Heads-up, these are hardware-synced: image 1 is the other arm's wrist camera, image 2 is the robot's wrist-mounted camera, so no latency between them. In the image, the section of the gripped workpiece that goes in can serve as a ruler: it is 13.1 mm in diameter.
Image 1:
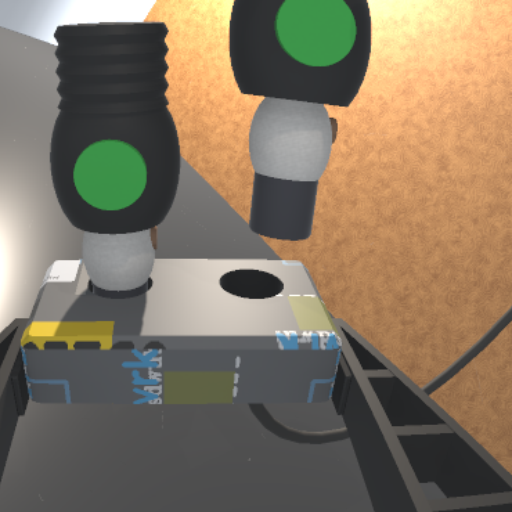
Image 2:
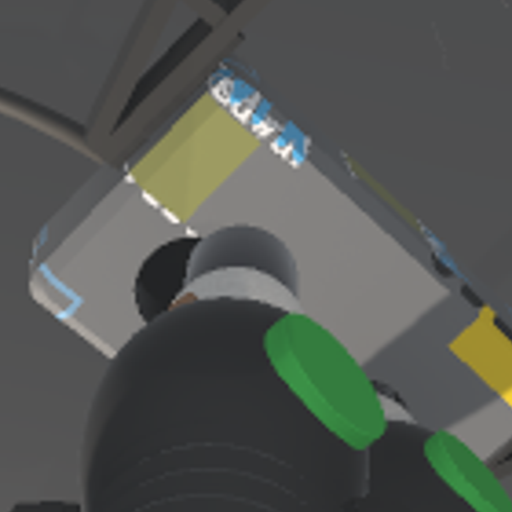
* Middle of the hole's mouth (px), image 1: [251, 283]
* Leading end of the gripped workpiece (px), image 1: [279, 231]
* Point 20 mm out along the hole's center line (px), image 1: [257, 203]
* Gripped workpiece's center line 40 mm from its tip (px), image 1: [300, 38]
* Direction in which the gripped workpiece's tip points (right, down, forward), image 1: [-0.05, 0.89, 0.46]
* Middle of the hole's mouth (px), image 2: [192, 290]
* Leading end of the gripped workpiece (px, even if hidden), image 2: [242, 273]
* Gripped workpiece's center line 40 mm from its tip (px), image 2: [225, 454]
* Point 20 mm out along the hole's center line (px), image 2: [202, 358]
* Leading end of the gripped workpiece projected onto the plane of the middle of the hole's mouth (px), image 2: [230, 219]
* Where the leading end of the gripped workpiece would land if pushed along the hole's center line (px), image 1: [272, 305]
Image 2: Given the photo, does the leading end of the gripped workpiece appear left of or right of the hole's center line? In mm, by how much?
Right, 6 mm
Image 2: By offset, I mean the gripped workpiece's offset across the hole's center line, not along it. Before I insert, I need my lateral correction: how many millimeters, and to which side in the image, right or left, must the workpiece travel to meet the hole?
6 mm, left
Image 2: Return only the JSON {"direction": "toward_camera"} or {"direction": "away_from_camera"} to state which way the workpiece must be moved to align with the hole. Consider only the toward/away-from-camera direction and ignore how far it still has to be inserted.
{"direction": "away_from_camera"}
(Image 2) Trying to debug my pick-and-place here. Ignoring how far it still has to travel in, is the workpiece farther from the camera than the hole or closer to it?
Closer
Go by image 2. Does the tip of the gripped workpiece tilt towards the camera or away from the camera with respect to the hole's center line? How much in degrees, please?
Towards, 1 degree
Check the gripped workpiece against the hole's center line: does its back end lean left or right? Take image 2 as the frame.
Left
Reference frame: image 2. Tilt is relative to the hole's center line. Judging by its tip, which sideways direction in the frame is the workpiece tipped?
Right
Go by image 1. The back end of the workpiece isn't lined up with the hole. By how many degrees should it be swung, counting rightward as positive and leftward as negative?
-2°
